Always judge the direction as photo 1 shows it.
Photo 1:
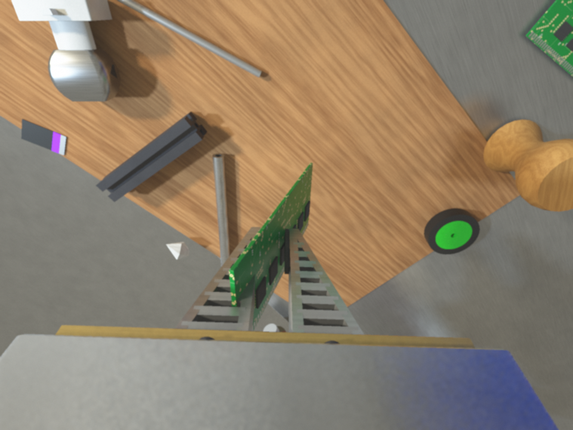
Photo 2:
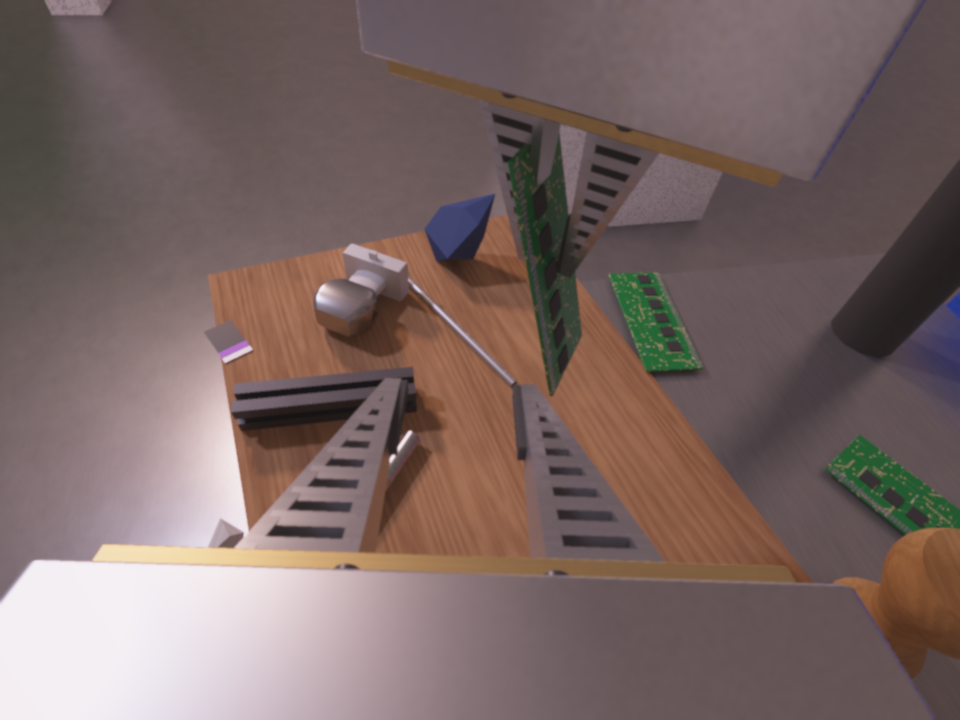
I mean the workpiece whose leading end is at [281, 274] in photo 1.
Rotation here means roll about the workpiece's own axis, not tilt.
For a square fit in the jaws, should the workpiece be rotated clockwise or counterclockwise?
Counterclockwise
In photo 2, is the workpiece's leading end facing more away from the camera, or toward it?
Toward
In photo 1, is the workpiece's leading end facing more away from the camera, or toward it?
Away
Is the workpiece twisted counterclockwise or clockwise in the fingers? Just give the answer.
Clockwise
